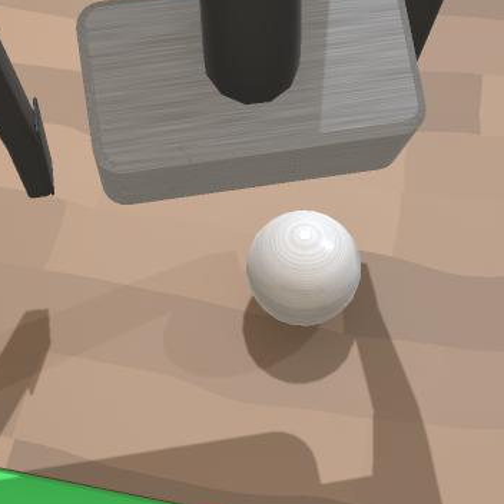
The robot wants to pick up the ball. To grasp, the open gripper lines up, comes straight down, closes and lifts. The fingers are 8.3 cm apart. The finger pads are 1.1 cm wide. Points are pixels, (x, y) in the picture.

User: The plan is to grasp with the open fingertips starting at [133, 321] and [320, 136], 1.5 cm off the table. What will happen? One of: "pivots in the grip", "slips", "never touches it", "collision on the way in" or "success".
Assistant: never touches it
